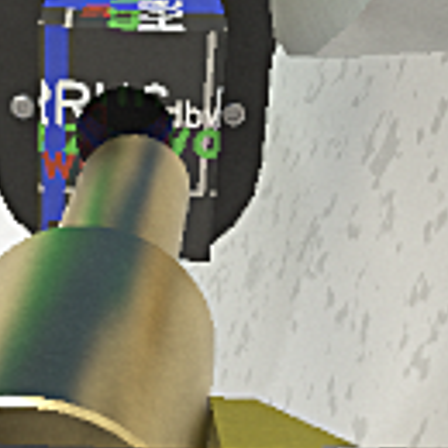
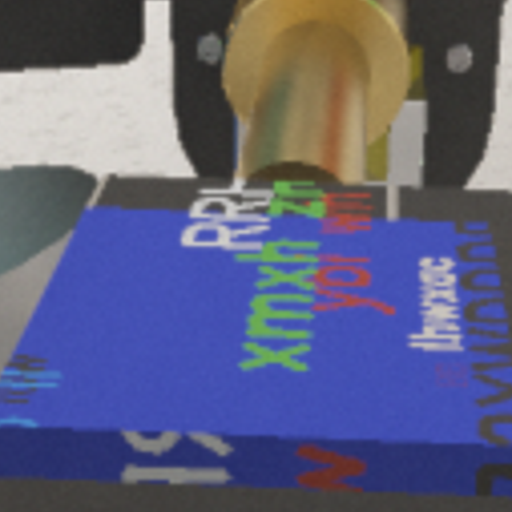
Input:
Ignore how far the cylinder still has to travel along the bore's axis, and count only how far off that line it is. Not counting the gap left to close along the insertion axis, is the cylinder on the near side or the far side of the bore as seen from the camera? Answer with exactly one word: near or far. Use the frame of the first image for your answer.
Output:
near
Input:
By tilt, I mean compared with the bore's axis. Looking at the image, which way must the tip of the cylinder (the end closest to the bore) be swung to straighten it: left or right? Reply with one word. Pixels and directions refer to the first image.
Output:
left
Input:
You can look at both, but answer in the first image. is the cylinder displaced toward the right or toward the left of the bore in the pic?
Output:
toward the right
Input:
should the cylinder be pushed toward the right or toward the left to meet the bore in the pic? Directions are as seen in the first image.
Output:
toward the left
